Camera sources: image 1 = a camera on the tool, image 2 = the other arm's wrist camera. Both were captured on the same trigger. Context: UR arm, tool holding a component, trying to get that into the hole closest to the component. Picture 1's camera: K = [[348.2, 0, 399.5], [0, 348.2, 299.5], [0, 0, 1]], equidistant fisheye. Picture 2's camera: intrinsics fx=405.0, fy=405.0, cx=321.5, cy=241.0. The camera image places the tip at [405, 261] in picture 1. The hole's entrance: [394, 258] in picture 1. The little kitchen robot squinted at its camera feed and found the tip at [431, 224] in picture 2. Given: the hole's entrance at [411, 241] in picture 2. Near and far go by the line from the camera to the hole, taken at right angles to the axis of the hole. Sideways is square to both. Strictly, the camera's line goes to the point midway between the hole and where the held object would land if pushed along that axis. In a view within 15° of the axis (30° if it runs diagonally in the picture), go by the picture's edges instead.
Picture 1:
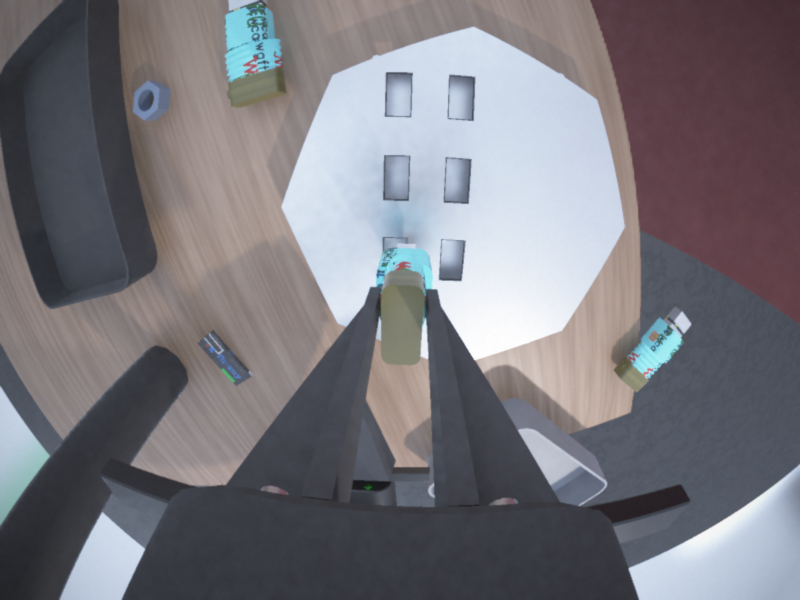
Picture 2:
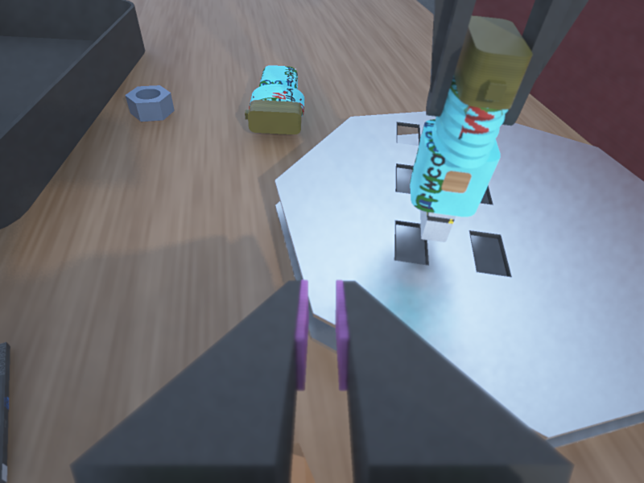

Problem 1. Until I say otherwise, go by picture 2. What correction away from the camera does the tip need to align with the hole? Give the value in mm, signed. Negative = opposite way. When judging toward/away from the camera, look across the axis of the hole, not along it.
-3
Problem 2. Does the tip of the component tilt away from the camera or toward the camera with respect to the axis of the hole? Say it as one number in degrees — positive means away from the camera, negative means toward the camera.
0
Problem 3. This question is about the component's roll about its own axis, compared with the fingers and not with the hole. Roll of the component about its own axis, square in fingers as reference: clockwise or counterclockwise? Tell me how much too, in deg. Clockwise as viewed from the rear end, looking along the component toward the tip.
0°
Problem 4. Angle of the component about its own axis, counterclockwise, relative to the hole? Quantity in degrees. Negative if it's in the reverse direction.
0
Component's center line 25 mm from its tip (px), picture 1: [404, 277]
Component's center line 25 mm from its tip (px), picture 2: [447, 176]
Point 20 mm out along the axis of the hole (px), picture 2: [421, 207]
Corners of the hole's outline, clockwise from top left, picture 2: [396, 221], [424, 225], [427, 263], [396, 259]
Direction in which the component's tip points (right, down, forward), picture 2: [-0.06, 0.71, 0.70]
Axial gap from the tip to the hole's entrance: 10 mm
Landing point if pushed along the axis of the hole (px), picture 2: [426, 241]
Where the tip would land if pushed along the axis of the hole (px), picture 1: [406, 256]
